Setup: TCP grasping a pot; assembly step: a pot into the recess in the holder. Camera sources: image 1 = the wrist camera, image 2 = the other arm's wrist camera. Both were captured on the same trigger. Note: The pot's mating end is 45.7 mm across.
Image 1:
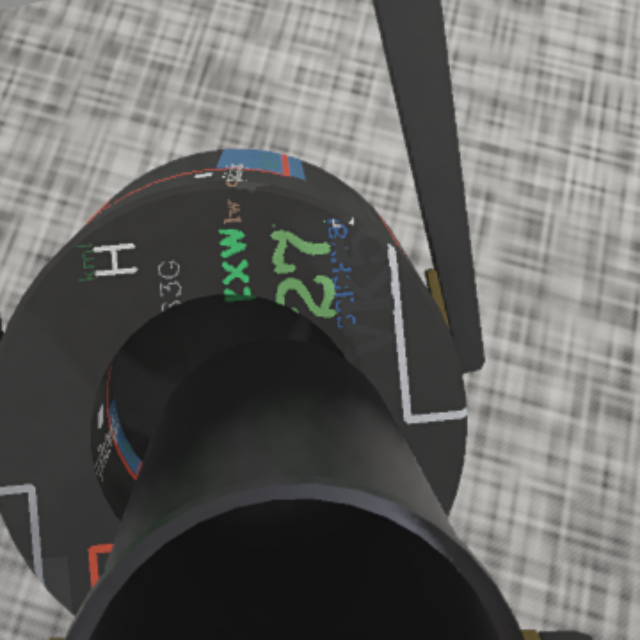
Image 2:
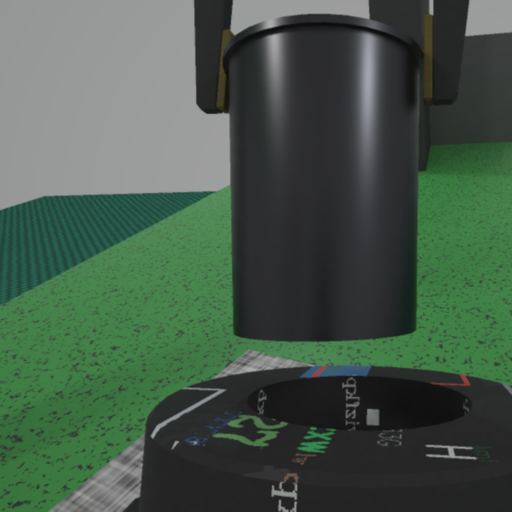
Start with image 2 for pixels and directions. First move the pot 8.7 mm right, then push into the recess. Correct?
Yes. It's already straight, so go ahead.
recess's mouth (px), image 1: [228, 433]
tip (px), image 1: [275, 467]
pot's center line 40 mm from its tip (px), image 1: [284, 588]
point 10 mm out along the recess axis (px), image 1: [226, 454]
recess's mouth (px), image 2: [359, 396]
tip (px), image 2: [326, 329]
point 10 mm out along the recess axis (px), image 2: [360, 354]
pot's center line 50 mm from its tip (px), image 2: [325, 138]
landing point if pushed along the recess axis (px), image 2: [324, 394]
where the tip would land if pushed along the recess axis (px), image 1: [274, 432]
